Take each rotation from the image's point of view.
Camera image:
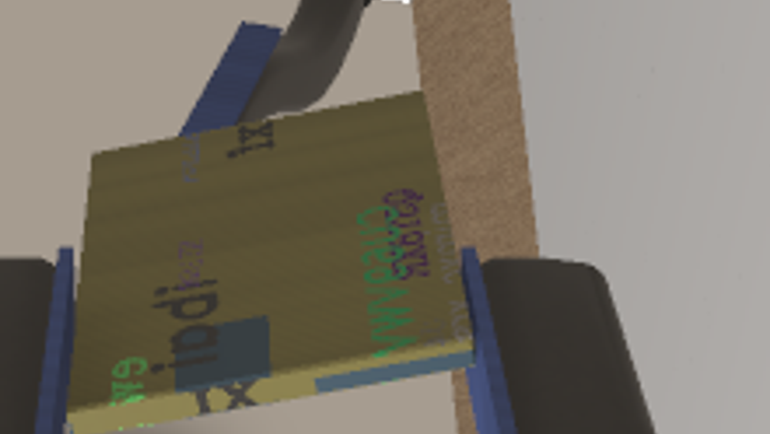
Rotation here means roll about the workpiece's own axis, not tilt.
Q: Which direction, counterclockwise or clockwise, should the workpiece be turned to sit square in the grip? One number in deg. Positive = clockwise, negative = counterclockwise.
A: +12
